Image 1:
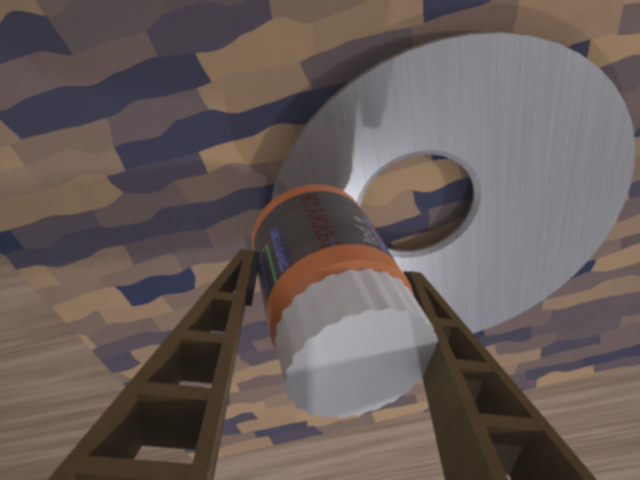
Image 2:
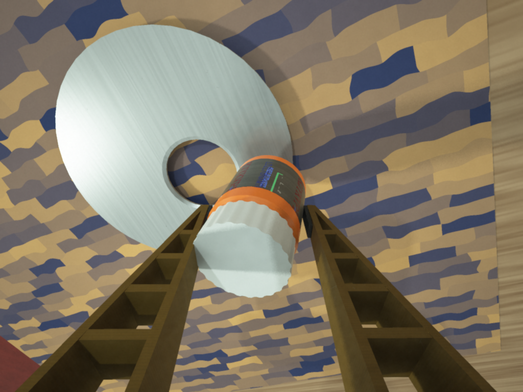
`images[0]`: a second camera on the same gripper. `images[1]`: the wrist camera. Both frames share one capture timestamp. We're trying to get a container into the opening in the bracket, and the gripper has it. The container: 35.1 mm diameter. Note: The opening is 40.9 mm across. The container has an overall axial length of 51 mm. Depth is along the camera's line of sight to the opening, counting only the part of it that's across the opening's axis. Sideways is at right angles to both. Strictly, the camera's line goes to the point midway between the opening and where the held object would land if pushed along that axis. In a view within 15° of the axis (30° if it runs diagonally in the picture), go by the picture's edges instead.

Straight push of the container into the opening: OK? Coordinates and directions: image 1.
No. Tilt the container's tail end 9.2 deg to the left, pivoting on its leading end. Move the container 36.2 mm to the right and 16.4 mm further from the camera. Then slide it straight in.
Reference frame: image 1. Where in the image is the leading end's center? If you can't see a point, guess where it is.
[308, 232]
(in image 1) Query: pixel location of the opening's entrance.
[417, 208]
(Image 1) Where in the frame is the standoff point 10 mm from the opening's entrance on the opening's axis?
[426, 225]
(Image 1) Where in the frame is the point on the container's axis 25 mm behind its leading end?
[330, 285]
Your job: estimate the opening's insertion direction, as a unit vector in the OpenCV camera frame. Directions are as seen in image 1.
[-0.09, -0.59, 0.80]
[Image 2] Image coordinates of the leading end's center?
[270, 186]
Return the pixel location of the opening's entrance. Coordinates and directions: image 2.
[201, 175]
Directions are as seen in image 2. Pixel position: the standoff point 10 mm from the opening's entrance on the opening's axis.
[195, 183]
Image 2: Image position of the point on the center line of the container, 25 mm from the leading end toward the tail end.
[258, 216]
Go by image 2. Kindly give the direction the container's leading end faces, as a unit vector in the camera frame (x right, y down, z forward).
[0.22, -0.50, 0.84]
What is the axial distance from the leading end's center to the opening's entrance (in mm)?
16.3
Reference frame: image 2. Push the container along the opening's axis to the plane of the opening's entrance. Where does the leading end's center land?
[271, 173]
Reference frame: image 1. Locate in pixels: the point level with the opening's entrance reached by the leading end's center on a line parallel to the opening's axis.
[305, 204]
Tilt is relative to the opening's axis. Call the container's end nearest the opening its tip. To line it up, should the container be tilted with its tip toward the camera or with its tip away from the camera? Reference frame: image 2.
Tilt it 6.7° with its tip away from the camera.
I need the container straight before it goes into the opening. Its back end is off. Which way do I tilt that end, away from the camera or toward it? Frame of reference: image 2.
Toward the camera.
